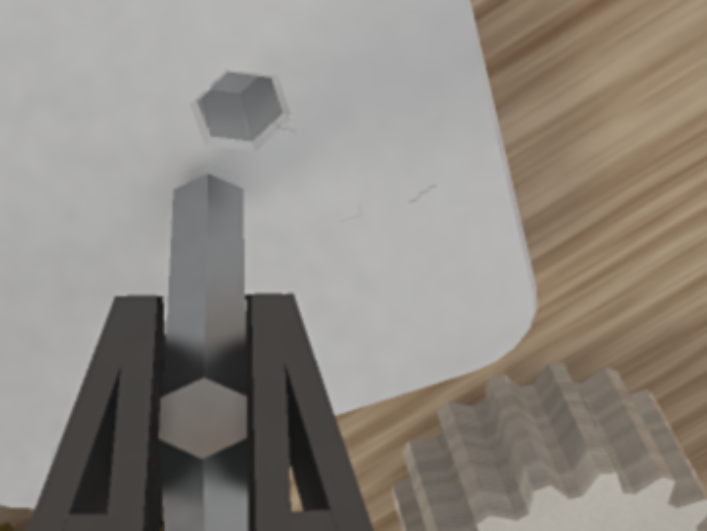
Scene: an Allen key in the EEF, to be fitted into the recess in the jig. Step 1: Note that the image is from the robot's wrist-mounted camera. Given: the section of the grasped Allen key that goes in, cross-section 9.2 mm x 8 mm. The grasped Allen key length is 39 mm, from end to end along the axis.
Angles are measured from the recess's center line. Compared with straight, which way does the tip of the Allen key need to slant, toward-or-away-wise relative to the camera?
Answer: Away from the camera

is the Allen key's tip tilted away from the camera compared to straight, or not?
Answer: no

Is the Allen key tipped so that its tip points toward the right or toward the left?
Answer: Its tip points toward the right.

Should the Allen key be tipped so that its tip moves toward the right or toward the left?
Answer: Its tip should move toward the left.

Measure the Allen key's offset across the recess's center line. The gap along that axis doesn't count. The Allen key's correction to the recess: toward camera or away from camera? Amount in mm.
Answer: Toward camera, 10 mm.

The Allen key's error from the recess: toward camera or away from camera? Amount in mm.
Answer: Away from camera, 10 mm.

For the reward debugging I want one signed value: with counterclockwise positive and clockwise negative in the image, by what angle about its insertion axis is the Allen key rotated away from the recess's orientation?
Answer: -15°

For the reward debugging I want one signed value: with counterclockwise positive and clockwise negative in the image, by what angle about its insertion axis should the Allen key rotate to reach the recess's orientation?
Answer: 15°

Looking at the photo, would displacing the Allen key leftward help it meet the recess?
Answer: No

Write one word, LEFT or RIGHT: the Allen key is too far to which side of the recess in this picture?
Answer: LEFT
